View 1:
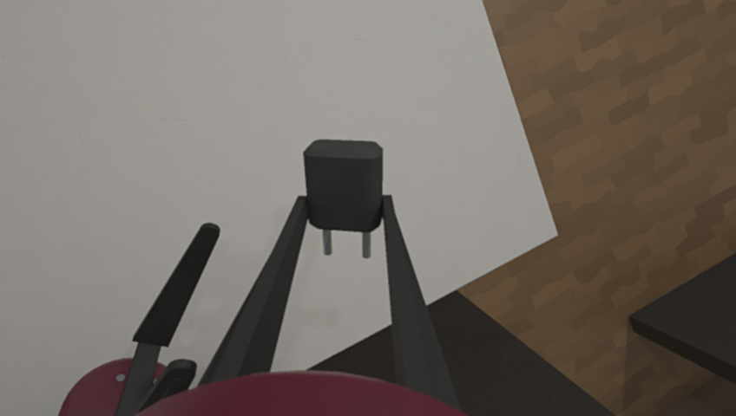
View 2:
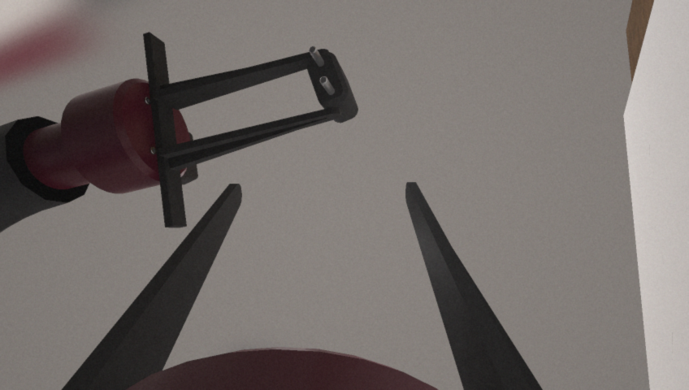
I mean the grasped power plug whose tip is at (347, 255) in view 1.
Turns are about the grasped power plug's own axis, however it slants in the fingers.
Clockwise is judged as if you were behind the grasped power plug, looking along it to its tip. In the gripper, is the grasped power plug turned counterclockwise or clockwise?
Clockwise
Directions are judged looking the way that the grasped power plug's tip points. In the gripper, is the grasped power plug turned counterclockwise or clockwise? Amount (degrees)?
9 deg clockwise
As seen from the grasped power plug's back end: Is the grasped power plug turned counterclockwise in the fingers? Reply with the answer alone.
No
